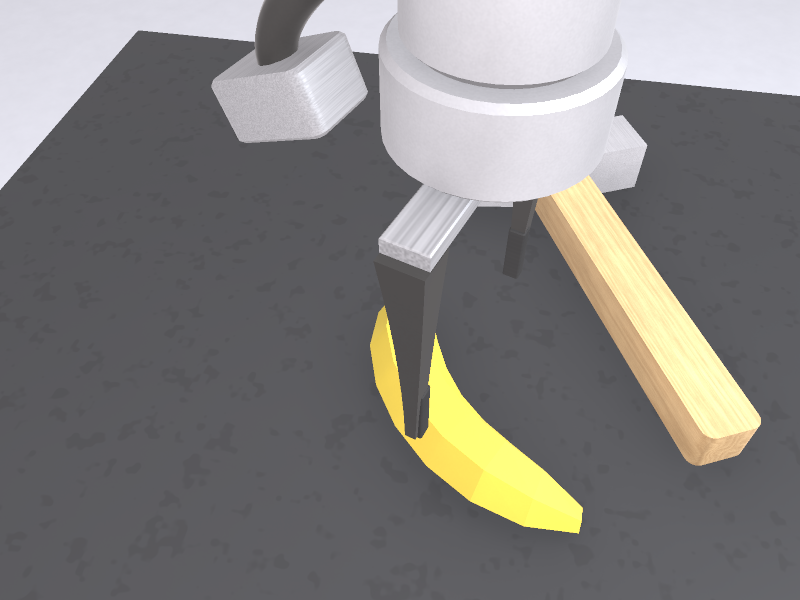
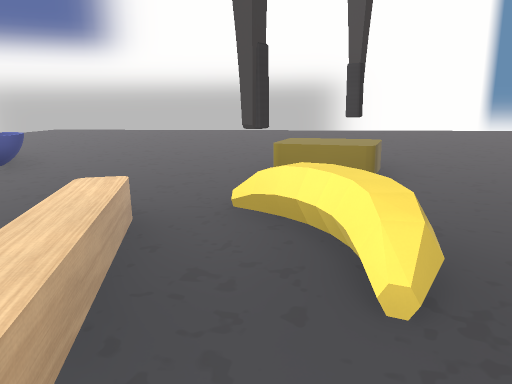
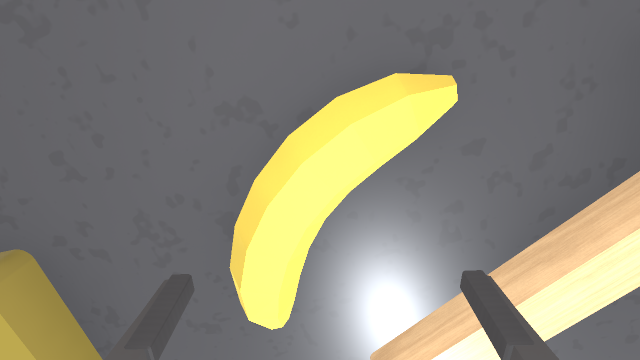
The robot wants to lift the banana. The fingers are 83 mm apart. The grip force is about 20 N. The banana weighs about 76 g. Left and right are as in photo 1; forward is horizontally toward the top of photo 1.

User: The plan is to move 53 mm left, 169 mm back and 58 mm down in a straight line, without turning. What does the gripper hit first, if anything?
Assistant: The banana
